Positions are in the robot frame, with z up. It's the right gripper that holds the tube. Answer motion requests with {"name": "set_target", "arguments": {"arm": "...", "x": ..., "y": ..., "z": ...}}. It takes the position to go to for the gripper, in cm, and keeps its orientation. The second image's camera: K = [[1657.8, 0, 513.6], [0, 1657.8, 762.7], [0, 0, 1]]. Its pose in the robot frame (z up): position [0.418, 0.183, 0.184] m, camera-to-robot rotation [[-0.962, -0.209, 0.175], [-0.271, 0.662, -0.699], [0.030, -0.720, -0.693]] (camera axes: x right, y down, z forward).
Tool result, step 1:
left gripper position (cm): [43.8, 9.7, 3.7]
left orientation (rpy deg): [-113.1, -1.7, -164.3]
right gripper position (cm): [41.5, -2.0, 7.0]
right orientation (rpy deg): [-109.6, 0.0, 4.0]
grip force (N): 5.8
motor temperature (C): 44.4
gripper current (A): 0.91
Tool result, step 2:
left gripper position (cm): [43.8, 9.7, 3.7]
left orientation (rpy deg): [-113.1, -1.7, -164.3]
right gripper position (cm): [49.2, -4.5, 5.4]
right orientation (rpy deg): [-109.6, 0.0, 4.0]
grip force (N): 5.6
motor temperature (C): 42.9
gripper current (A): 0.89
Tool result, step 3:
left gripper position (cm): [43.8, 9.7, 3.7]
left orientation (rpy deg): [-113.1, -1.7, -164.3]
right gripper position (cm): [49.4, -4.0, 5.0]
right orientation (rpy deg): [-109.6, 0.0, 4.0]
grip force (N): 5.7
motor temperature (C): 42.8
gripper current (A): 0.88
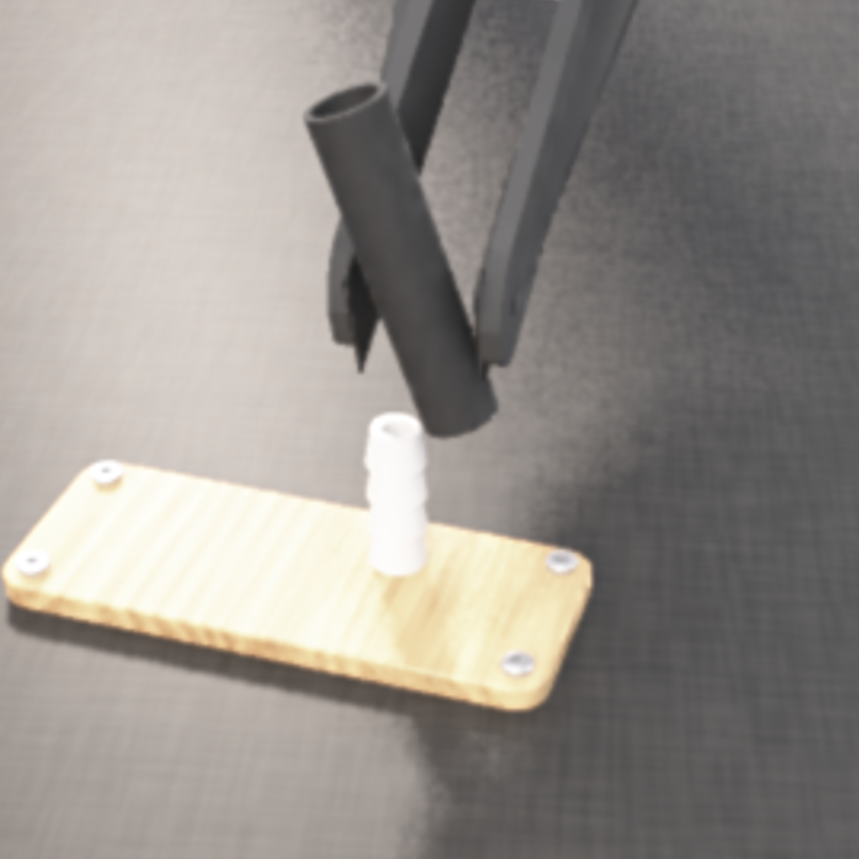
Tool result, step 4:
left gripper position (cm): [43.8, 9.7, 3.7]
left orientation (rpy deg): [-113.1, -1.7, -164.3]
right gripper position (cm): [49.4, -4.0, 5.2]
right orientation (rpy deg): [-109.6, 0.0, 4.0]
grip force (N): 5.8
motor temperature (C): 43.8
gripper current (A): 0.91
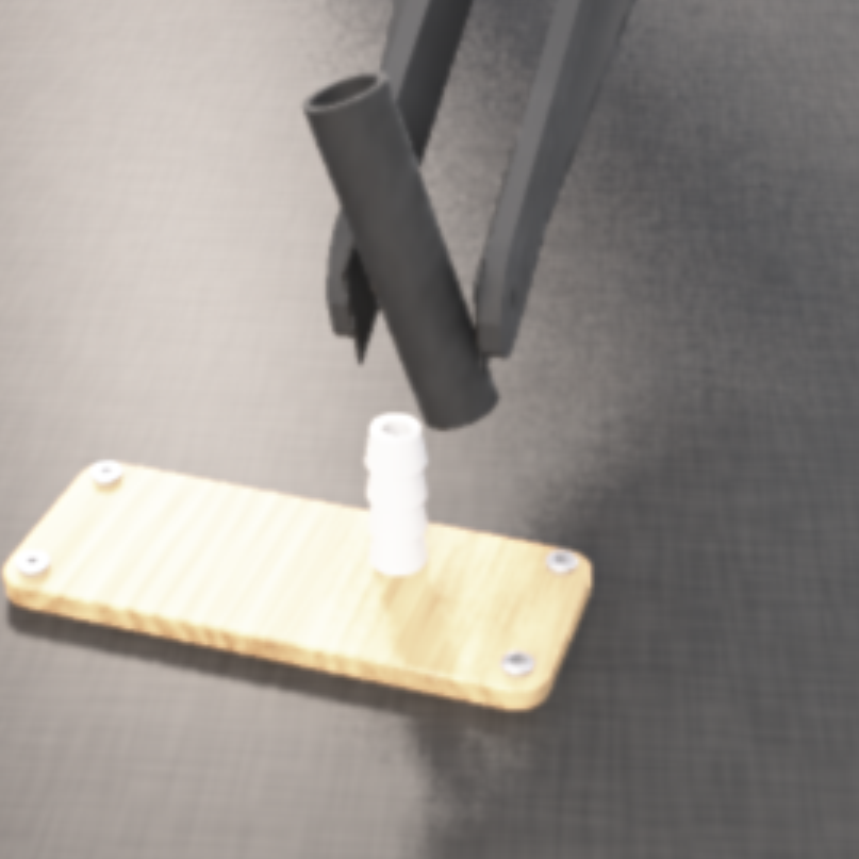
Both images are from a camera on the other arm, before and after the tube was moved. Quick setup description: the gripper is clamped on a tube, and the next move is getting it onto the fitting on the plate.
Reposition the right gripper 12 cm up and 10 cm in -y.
{"name": "set_target", "arguments": {"arm": "right", "x": 49.4, "y": -14.0, "z": 17.2}}
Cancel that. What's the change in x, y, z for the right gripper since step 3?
[0.0, 0.0, 0.2]
